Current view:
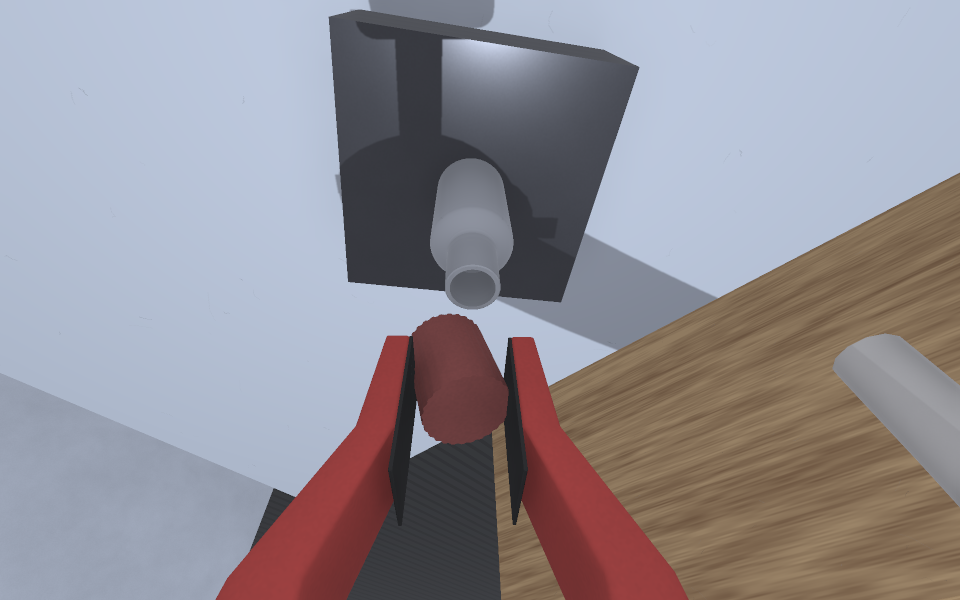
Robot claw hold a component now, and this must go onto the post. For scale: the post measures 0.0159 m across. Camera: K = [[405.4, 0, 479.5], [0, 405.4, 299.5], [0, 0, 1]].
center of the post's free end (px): (472, 288)
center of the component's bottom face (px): (445, 345)
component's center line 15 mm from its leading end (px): (457, 380)
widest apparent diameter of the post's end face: 56 px
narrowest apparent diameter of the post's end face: 45 px
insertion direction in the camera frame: [-0.03, -0.62, 0.79]
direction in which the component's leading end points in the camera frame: [-0.27, -0.50, 0.82]
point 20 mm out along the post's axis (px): (473, 337)
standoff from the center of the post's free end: 0.0096 m
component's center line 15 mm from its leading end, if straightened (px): (442, 387)
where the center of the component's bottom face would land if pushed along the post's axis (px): (446, 323)

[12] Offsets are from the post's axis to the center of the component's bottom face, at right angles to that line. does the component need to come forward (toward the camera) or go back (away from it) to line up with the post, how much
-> forward, 13.2 mm

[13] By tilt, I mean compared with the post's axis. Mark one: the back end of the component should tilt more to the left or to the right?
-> left

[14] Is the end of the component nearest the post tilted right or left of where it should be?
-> left

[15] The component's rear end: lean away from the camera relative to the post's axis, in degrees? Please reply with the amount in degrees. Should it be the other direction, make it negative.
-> -8

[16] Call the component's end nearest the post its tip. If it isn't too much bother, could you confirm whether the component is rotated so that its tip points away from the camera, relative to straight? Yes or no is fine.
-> Yes
